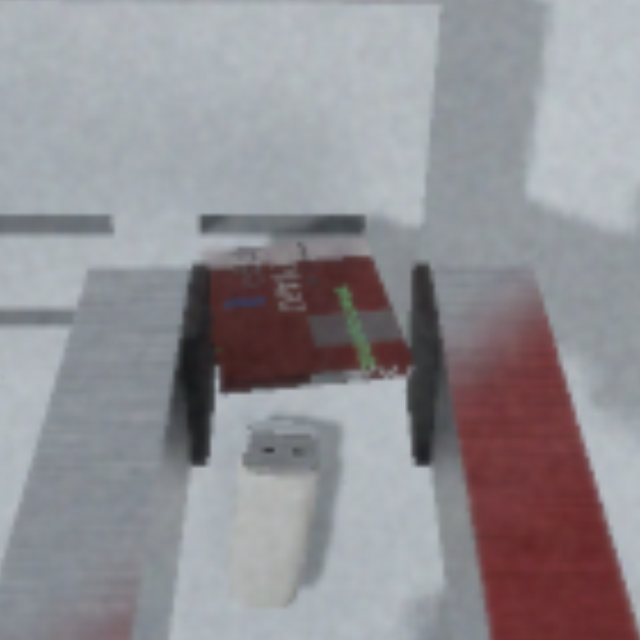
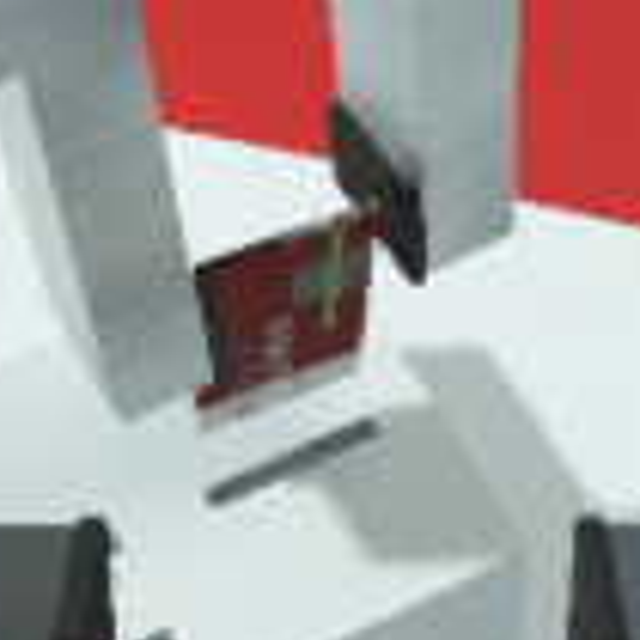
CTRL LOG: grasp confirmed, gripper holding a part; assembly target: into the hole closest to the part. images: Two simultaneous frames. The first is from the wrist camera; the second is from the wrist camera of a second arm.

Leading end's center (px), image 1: (282, 249)
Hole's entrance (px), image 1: (282, 225)
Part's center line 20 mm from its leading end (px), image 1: (303, 325)
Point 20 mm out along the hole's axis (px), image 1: (285, 296)
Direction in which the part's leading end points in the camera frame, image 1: [-0.16, -0.55, 0.82]
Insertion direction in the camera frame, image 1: [-0.04, -0.56, 0.82]
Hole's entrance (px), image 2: (291, 462)
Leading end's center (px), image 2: (276, 399)
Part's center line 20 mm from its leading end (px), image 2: (283, 300)
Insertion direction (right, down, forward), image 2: [0.02, 0.47, 0.88]
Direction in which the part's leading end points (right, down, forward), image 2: [-0.07, 0.52, 0.85]
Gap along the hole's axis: 11.9 mm
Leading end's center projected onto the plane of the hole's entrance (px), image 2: (280, 448)
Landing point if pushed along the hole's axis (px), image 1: (280, 210)

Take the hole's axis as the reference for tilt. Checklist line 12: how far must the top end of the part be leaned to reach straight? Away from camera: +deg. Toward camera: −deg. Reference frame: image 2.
-3°

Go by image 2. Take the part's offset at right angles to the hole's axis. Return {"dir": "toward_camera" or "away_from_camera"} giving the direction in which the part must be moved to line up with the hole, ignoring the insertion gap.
{"dir": "toward_camera"}

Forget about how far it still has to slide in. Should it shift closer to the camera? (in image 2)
Yes

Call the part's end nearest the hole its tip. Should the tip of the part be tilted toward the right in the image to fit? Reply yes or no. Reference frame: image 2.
yes
